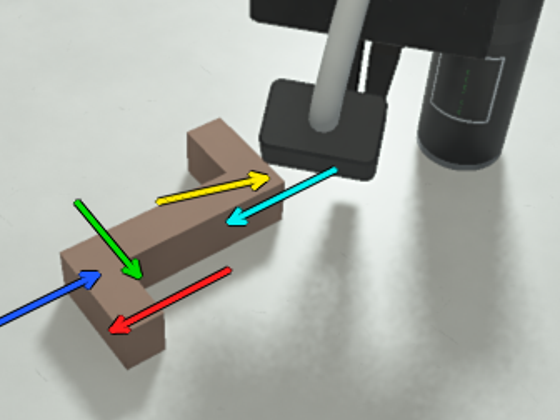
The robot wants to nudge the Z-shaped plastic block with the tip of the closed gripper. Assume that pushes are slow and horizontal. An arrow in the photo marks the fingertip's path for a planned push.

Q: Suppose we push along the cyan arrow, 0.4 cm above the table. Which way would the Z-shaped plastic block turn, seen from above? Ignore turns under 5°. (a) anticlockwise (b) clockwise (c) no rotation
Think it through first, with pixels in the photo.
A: The push goes from (334, 170) to (229, 222).
In the photo, it goes mostly left.
The center of mass is at (176, 235). Projected to the push's height, it's at (177, 248).
The push's line passes through the center of mass.
Pushing left, through the center of mass, slides it with almost no turn.
Answer: c
